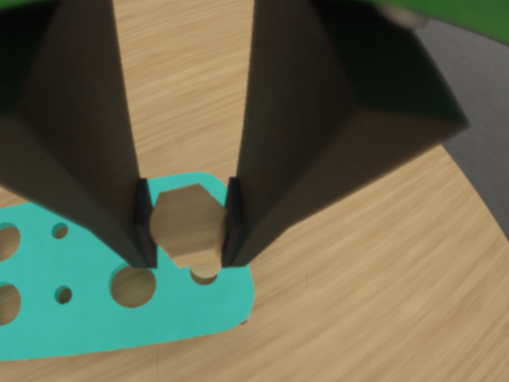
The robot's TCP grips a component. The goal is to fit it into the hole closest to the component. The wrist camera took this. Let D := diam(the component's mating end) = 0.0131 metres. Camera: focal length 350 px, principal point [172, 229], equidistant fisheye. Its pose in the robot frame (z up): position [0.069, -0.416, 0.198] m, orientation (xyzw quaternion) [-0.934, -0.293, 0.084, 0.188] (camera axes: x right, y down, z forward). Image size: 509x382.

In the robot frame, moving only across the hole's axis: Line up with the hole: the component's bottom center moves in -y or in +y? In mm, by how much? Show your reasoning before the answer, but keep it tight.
Move right ≈ -0.2 mm, along [0.89, 0.45, 0.00]
Move away from the camera ≈ 5.4 mm, along [-0.45, 0.89, 0.00]
y: -0.2 × 0.45 + 5.4 × 0.89 = 4.7 mm
Answer: 4.7 mm +y
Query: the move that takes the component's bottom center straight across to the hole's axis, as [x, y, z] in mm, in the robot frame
[-2.6, 4.8, 0.0]
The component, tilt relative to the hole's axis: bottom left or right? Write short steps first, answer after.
Bottom at [205, 261]
50 mm back along its center line: [186, 220]
If it were straight, that would be at [213, 198]
The difference has a component of 24.6 px left
At about 4.0 px/mm, that's 24.6 / 4.0 = 6.2 mm
Its back end leans asin(6.2 / 50) = 7° that way, so its bottom points right
Answer: right
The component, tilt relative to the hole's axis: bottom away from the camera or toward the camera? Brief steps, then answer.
Bottom at [205, 261]
50 mm back along its center line: [186, 220]
If it were straight, that would be at [213, 198]
The difference has a component of 23.6 px toward the camera
At about 3.57 px/mm, that's 23.6 / 3.57 = 6.6 mm
Its back end leans asin(6.6 / 50) = 8° that way, so its bottom points away from the camera
Answer: away
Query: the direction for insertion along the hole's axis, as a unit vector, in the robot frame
[0.00, 0.00, -1.00]
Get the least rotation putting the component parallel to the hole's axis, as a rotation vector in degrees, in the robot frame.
[-10, 3, 0]
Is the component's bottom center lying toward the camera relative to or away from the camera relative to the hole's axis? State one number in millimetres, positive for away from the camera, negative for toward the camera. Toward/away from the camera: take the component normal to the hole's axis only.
-5.4
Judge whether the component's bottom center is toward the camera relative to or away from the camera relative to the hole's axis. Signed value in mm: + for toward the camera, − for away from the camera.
+5.4
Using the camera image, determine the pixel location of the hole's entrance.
[204, 271]
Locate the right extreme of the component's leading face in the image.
[222, 262]
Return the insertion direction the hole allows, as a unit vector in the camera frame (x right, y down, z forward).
[0.05, 0.40, 0.92]
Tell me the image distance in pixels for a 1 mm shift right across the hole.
2.1
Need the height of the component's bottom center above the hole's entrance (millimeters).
31.8
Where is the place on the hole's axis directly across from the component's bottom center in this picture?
[207, 248]
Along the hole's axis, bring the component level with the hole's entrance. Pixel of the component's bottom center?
[203, 282]
